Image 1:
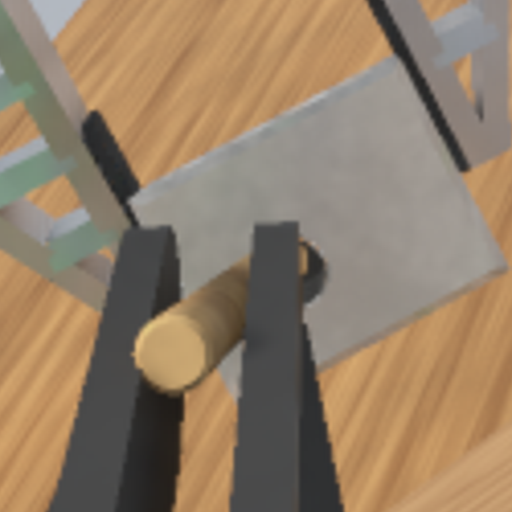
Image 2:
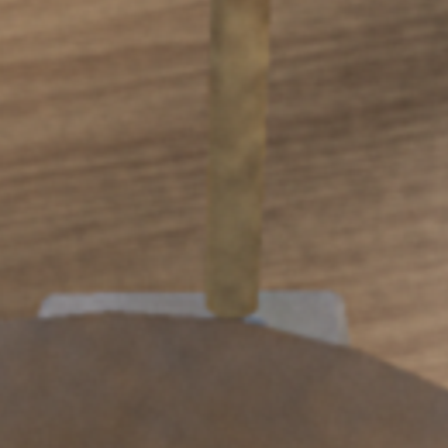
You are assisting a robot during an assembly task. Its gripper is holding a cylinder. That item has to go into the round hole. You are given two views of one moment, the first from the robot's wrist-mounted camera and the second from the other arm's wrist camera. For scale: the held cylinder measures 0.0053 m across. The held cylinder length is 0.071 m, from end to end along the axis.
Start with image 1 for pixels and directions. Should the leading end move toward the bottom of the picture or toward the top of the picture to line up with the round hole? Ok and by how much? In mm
1.7 mm down
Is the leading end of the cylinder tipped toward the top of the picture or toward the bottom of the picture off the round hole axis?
Down
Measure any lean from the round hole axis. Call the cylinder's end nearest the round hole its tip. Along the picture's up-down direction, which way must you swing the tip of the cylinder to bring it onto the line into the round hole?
Upward
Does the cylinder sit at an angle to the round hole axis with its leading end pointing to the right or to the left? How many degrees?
4° right
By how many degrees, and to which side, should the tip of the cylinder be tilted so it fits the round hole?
4° to the left
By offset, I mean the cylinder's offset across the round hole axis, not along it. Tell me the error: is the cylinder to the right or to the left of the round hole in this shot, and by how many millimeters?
To the left, 1.0 millimeters
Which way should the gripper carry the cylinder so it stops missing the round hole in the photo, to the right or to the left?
It should carry it to the right.
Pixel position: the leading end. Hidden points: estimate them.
(282, 261)
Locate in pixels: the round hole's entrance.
(292, 274)
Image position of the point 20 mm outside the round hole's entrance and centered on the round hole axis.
(287, 301)
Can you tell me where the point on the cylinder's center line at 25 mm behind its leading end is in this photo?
(254, 285)
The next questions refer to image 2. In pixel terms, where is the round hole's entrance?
(232, 328)
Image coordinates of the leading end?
(231, 309)
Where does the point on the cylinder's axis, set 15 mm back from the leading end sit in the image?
(235, 166)
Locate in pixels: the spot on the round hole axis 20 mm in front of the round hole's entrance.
(228, 135)
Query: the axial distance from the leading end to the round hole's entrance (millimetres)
2.9
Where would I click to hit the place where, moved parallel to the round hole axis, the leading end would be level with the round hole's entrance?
(232, 336)
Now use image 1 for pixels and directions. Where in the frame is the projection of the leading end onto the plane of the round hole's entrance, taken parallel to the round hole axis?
(283, 257)
